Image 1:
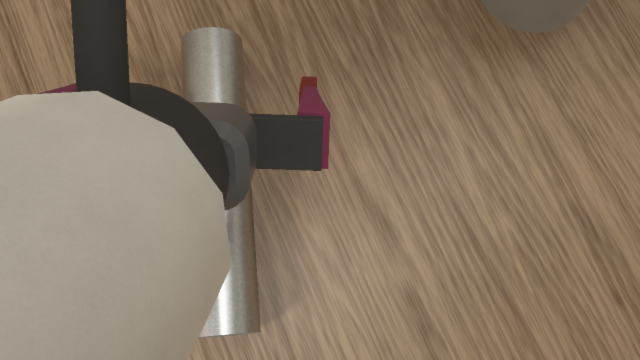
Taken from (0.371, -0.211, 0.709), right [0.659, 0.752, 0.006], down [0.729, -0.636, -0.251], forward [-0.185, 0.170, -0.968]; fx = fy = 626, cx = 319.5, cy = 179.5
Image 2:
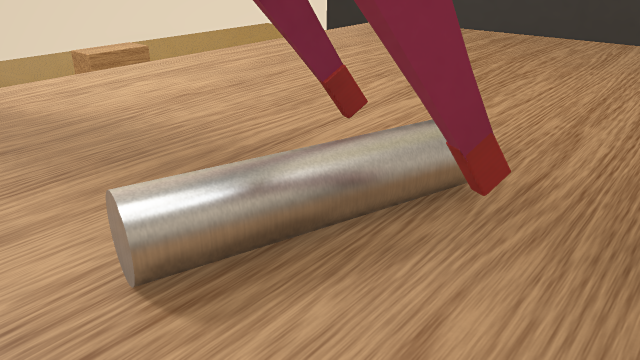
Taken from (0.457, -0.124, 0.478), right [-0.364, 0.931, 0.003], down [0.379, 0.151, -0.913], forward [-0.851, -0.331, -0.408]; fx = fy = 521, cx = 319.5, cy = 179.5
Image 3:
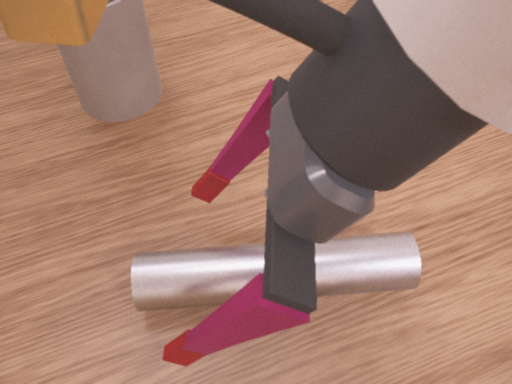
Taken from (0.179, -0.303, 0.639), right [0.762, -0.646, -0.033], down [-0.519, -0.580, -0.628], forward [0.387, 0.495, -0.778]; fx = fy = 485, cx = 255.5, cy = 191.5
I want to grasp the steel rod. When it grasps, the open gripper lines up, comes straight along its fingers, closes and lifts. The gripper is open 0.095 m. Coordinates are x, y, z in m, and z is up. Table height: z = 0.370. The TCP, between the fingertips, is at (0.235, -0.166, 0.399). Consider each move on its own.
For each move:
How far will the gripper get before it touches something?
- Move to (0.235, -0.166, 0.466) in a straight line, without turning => All the way
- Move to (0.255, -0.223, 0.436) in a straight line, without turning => All the way
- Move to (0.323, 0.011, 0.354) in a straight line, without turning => About 0.033 m
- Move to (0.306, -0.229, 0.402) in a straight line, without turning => All the way
